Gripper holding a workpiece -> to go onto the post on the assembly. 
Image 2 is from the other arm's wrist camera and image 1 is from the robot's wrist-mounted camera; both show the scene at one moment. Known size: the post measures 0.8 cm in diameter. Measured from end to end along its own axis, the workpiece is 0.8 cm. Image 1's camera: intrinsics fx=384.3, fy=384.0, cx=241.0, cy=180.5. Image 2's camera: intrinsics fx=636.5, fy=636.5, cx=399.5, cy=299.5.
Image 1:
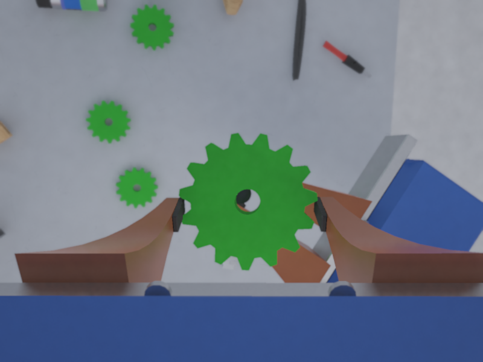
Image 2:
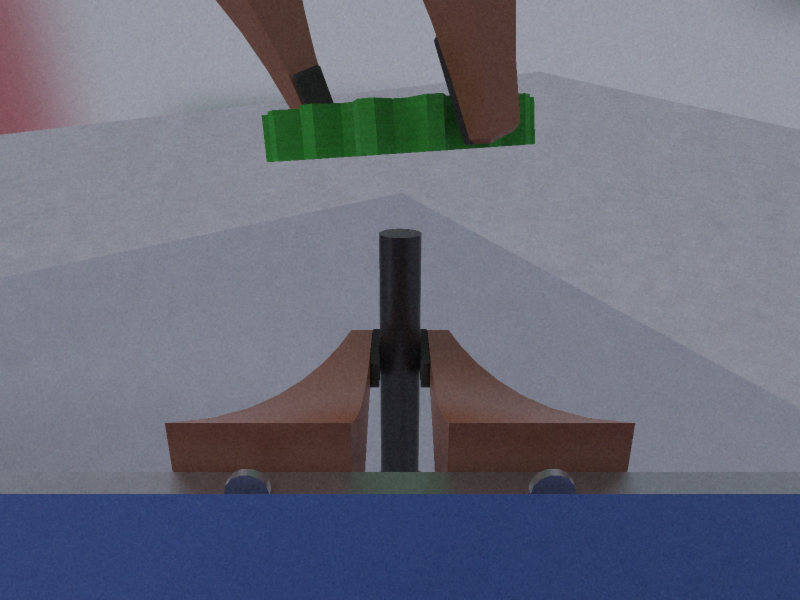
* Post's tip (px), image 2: (400, 233)
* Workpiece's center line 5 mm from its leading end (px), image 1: (247, 201)
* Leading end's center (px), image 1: (248, 199)
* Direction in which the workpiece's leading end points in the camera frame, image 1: [0.05, -0.05, 1.00]

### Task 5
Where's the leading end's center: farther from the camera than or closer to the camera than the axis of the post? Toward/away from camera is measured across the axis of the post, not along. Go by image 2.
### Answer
Closer

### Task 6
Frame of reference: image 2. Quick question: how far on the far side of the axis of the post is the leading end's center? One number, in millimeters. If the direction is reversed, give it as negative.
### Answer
-2

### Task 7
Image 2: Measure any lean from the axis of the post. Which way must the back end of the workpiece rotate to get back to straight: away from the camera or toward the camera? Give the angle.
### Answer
Toward the camera, 6°

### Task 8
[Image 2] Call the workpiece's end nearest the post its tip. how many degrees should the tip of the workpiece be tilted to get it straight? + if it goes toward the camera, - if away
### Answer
-6°
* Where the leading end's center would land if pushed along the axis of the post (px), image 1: (244, 195)
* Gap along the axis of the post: 15 mm

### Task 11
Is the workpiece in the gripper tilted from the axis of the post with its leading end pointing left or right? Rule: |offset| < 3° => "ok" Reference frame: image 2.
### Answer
Right

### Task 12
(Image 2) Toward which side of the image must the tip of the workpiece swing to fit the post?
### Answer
Left
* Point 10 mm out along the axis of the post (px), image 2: (400, 179)
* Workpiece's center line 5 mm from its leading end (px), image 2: (398, 124)
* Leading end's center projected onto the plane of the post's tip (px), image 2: (400, 235)
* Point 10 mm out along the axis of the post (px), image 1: (243, 195)
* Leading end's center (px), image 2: (400, 153)
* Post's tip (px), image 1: (241, 193)

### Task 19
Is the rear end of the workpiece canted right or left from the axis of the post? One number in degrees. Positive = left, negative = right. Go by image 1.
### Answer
7

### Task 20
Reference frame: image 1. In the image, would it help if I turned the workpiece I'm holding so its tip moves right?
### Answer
No
